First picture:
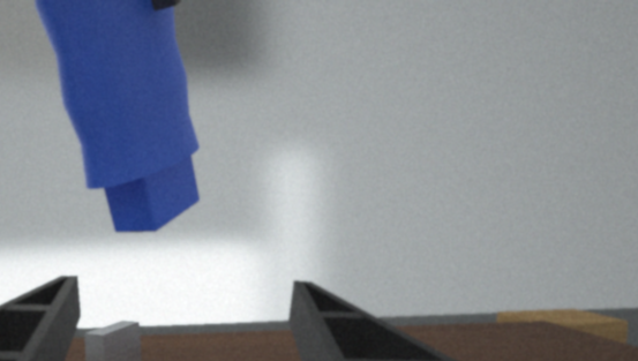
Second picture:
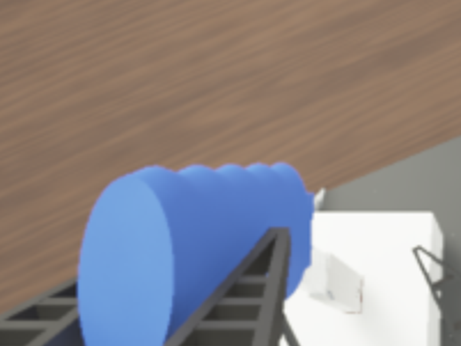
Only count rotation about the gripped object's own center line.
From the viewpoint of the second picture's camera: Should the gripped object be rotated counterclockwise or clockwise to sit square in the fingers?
counterclockwise
